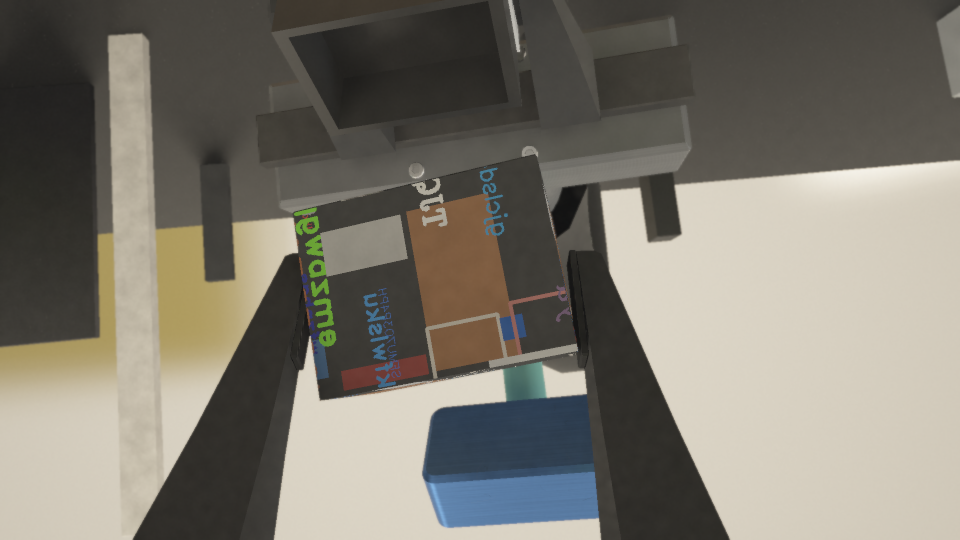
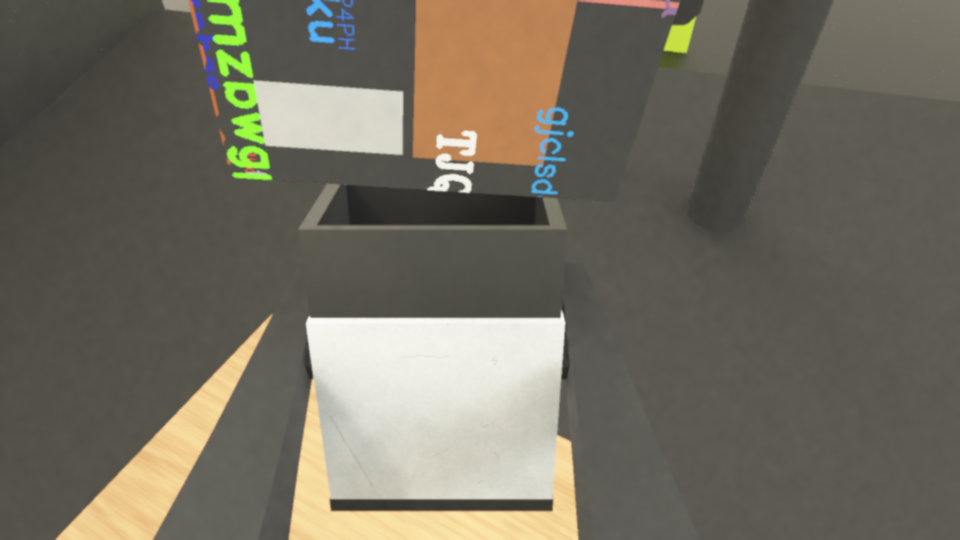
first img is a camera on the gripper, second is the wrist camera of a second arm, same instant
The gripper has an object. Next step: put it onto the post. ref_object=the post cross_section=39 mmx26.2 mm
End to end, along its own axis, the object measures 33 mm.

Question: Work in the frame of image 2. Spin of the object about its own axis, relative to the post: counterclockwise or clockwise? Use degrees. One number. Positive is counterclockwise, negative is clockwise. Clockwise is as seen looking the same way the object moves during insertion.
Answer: 1

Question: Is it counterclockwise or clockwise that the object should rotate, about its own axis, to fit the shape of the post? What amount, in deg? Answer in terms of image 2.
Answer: clockwise, 1°

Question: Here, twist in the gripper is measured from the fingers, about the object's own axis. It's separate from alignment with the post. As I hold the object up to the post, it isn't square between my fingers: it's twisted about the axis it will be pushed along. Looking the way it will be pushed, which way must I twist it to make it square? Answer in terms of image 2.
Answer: Clockwise

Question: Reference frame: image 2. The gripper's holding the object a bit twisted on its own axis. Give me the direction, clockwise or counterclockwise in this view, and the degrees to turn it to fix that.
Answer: Clockwise, 10°

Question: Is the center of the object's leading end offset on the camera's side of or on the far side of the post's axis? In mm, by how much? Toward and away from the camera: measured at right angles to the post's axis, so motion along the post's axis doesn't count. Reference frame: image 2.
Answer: camera's side, 17.1 mm

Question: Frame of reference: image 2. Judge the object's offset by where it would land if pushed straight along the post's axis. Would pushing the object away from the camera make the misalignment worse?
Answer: No

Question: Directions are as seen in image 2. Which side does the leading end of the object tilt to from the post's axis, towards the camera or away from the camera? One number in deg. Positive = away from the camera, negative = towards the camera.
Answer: 21
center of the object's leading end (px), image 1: (432, 204)
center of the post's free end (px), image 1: (405, 71)
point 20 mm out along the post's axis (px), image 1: (402, 158)
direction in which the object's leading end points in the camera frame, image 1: [-0.18, -0.97, 0.16]
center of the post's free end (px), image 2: (437, 198)
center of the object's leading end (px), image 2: (431, 114)
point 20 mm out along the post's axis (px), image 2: (433, 71)
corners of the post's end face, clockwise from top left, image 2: (333, 173), (549, 173), (567, 229), (298, 229)
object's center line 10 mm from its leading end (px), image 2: (435, 41)
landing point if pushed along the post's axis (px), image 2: (435, 240)
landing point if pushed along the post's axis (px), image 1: (432, 134)

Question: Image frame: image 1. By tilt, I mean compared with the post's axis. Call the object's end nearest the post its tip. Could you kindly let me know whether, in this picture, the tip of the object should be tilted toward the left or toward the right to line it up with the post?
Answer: The tip should be tilted toward the right.

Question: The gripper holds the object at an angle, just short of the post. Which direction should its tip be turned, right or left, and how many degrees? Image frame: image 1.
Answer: Right, 11 degrees
